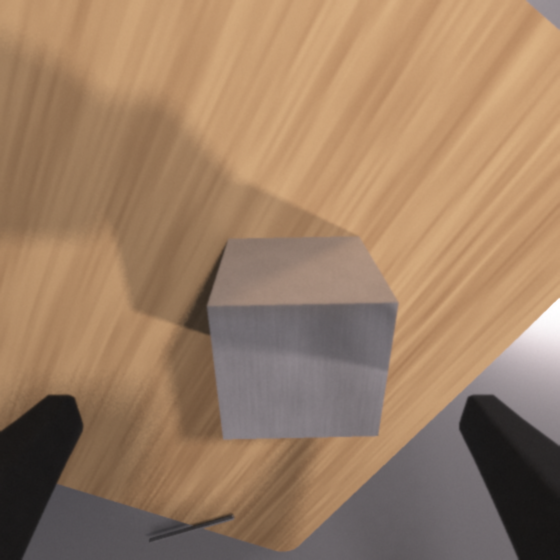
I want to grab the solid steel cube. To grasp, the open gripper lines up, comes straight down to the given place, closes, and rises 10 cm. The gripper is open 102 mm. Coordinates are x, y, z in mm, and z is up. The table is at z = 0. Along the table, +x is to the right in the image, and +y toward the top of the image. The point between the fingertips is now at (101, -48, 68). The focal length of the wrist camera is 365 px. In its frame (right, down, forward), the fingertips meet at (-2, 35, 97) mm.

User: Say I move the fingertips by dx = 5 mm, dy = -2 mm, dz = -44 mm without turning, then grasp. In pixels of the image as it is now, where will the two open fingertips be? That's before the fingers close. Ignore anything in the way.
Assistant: (150, 323) and (420, 324)

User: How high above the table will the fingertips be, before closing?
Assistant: 23 mm

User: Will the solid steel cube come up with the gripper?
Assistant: Yes.

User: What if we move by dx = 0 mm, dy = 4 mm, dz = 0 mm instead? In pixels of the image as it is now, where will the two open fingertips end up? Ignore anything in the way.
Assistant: (75, 398) and (466, 398)
